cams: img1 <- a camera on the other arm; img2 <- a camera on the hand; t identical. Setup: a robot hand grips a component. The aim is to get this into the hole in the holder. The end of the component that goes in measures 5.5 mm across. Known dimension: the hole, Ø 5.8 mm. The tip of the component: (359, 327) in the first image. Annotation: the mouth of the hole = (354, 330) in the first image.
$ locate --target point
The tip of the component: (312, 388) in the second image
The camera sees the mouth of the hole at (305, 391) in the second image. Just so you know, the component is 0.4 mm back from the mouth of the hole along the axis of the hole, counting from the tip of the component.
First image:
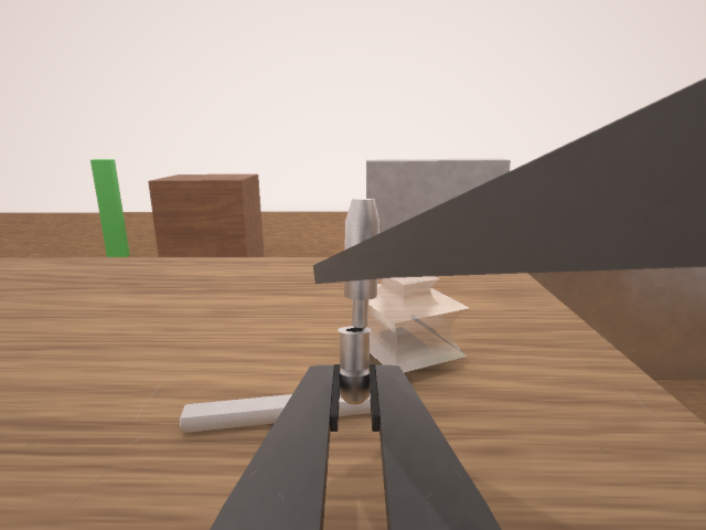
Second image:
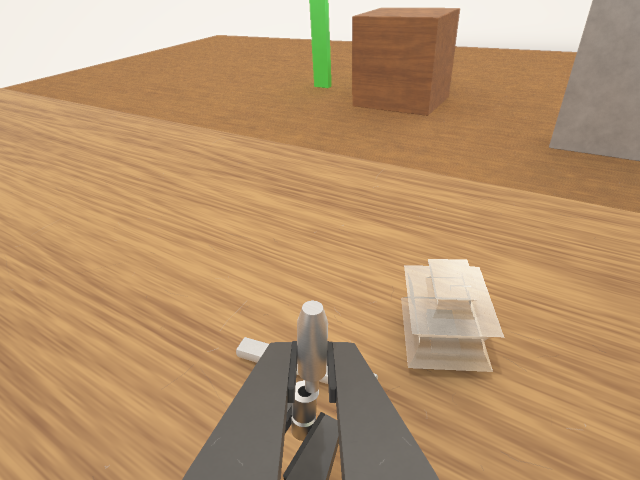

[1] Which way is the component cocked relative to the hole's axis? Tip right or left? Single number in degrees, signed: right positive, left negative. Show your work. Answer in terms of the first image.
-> Tip at (359, 327)
30 mm back along its center line: (362, 237)
If it were straight, that would be at (359, 237)
The difference has a component of 2.5 px right
At about 3.09 px/mm, that's 2.5 / 3.09 = 0.8 mm
Its tail end leans asin(0.8 / 30) = 2° that way, so its tip points left
=> -2
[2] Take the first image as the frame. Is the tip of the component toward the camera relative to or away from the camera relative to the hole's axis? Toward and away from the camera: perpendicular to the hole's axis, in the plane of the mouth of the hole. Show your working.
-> The first image: tip at (359, 327), hole at (354, 330)
The second image: tip at (312, 388), hole at (305, 391)
Let g be the gap along the axis, d the offset away from the first image's camera, and s the offset to the right in the first image
s ≈ 1.7 mm
In the first image it looks 0.9 mm out along the axis: 0.97 g + 0.23 d = 0.9
In the second image it looks 2.7 mm across the axis (right is positive): 0.51 d + 0.86 s = 2.7
Solving: g = 0.4 mm, d = 2.4 mm
=> away
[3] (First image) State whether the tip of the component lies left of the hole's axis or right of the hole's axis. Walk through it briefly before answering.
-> Tip at (359, 327), hole at (354, 330)
Gap along the axis ≈ 0.4 mm
Pushed straight in, it lands at (359, 328)
Its miss has a component of 5.2 px right
Scale that way ≈ 3.03 px/mm
Offset = 5.2 / 3.03 = 1.7 mm
=> right
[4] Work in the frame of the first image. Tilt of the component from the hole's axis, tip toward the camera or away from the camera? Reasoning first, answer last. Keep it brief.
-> If it were straight, the component would be seen about 77° from end-on
It's seen about 70° from end-on
Its tail end leans 77 - 70 = 7° toward the camera, so its tip points away from the camera
=> away
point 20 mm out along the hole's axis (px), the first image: (354, 269)
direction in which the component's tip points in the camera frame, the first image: [-0.02, 0.98, 0.20]
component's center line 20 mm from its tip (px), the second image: (312, 353)
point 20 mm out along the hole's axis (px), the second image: (306, 351)
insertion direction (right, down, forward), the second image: [-0.05, 0.90, 0.44]
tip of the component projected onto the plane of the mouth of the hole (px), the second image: (311, 389)
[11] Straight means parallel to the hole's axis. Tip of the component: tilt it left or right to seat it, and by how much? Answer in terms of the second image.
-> Left by 2°
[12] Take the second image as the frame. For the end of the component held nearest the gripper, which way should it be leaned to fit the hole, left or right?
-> right
